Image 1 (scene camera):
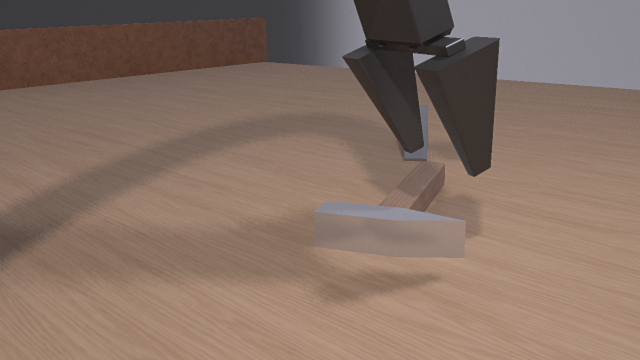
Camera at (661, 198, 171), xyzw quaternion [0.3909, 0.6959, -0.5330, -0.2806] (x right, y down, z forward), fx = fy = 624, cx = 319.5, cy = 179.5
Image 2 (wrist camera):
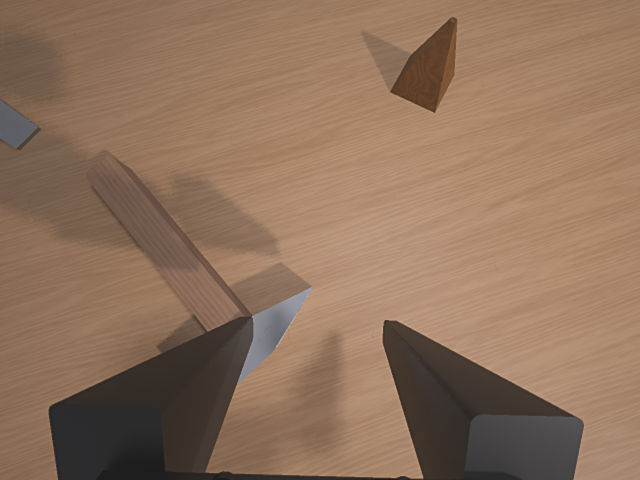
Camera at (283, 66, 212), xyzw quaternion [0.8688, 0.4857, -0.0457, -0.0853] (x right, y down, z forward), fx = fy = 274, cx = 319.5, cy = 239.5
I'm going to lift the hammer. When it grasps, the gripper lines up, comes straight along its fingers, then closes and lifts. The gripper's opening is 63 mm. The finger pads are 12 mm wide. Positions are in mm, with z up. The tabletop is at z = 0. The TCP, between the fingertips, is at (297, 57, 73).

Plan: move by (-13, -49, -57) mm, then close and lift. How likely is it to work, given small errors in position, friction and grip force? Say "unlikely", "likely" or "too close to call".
too close to call

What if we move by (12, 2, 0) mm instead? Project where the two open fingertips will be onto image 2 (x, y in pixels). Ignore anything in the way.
(269, 347) and (400, 351)

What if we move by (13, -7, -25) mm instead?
(264, 349) and (375, 352)
